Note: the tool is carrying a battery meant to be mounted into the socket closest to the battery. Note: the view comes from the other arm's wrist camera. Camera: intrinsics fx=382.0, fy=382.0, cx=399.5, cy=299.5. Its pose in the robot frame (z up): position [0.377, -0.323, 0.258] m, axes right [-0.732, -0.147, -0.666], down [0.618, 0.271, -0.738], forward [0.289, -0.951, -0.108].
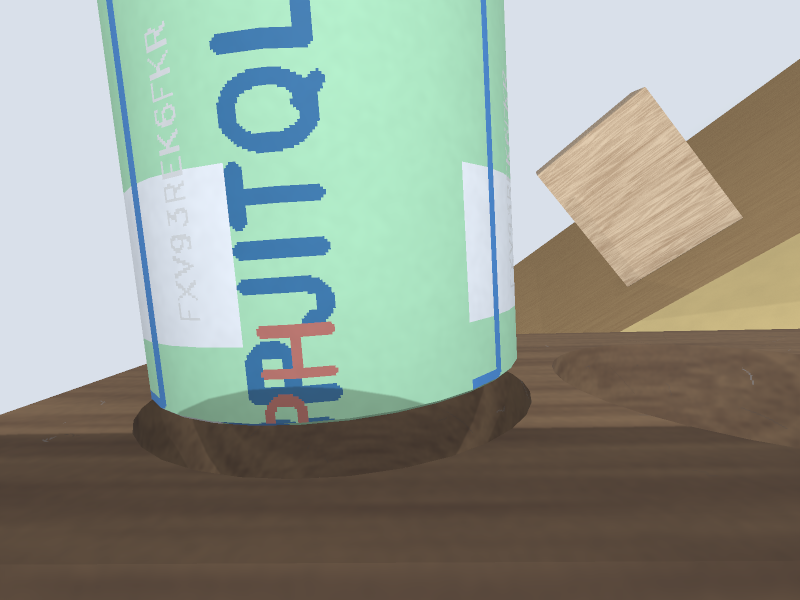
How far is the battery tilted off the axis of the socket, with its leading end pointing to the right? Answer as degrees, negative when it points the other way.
+3
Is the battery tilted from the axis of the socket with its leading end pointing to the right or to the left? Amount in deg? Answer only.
right, 3°
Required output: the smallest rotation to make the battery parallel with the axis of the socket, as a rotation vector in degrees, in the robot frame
[2, -2, 1]
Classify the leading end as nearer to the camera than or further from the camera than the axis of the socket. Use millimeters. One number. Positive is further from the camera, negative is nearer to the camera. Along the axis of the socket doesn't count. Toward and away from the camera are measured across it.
+0.8
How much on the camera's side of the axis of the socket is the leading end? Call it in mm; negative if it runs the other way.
-0.8
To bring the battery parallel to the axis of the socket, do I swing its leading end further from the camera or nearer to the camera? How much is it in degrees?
nearer, 1°
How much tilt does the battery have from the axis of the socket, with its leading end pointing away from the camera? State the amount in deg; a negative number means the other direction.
+1
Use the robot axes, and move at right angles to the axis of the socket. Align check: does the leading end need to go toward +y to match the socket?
yes
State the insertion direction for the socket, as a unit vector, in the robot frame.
[0.62, 0.20, -0.76]
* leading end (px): (345, 357)
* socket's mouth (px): (346, 384)
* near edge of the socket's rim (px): (348, 475)
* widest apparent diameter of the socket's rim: 398 px
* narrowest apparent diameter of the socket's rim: 126 px
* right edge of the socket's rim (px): (511, 373)
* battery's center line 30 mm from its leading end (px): (319, 40)
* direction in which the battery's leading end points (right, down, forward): [0.07, 0.99, 0.10]
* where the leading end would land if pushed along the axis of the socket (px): (346, 382)
